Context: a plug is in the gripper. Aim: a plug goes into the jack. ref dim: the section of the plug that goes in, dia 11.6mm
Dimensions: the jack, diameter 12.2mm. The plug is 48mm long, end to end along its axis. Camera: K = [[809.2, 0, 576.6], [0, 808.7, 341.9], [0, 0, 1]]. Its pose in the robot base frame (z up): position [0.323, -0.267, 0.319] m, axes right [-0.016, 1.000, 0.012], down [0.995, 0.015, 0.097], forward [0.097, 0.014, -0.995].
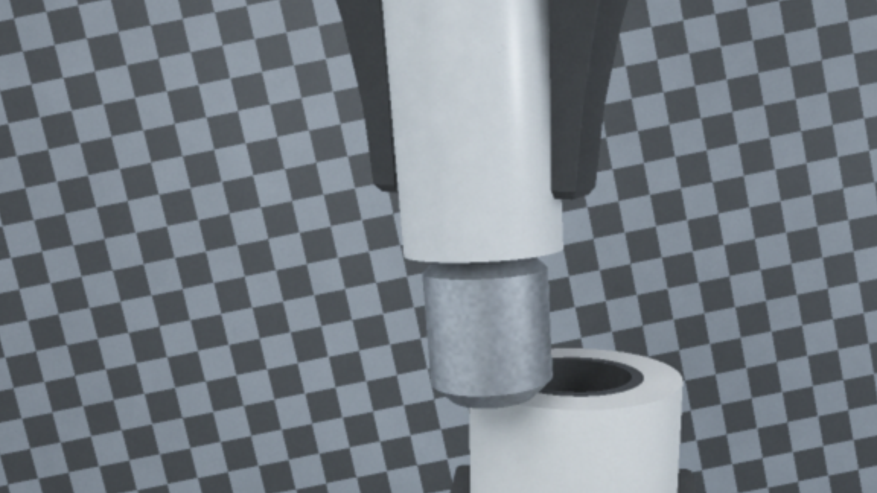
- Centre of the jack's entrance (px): (575, 375)
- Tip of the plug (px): (493, 395)
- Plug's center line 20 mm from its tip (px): (480, 185)
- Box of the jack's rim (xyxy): [520, 360, 631, 392]
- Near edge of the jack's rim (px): (578, 392)
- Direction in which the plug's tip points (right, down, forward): [0.03, 0.97, 0.23]
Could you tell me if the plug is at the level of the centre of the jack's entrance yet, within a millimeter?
Yes
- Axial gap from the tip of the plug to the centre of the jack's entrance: 1 mm
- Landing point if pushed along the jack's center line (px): (493, 403)
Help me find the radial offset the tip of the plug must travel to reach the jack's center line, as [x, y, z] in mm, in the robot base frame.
[-1.5, 8.1, -9.8]
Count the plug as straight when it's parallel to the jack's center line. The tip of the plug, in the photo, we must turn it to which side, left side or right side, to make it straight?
left
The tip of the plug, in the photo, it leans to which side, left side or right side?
right
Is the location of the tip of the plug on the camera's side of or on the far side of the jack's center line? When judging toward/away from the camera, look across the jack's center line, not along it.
Camera's side
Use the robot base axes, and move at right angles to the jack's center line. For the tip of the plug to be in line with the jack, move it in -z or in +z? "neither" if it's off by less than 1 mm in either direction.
-z
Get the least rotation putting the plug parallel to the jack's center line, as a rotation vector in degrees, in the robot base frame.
[0, 1, -3]
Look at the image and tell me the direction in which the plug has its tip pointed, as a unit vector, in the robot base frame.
[0.99, 0.05, -0.14]
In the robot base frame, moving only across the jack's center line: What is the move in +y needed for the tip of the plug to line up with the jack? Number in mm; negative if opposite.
+8
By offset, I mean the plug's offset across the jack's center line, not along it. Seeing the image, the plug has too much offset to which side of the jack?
The left
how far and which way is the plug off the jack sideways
8 mm left
